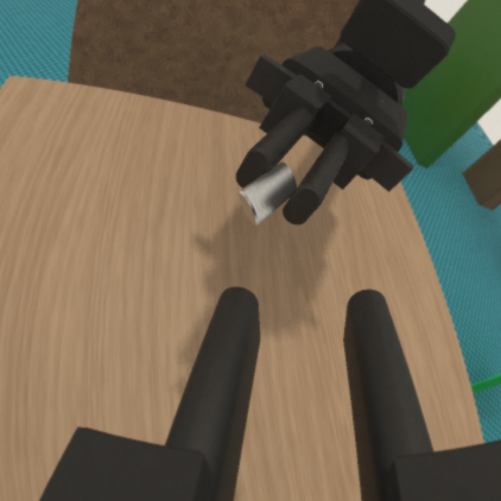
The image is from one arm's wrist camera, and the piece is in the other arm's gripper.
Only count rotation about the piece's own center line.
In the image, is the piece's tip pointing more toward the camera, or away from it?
toward
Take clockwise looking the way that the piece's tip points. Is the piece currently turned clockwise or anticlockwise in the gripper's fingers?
anticlockwise
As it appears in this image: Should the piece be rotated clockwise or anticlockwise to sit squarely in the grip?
anticlockwise
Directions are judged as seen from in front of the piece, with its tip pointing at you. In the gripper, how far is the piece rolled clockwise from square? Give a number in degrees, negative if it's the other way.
+30
